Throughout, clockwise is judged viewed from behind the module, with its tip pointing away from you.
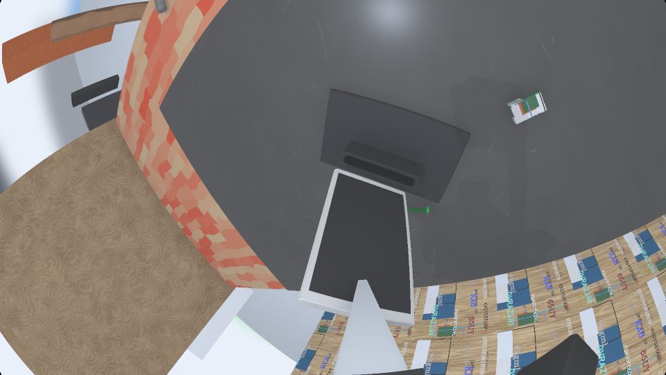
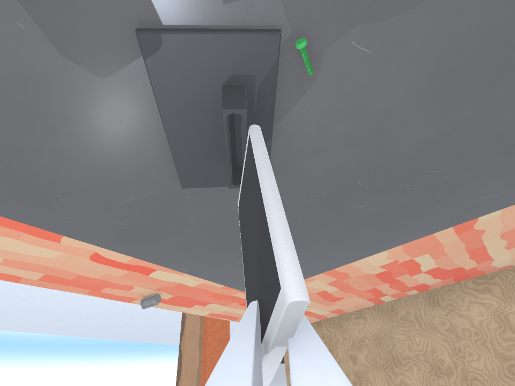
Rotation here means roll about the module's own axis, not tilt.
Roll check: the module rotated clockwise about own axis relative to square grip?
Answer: yes
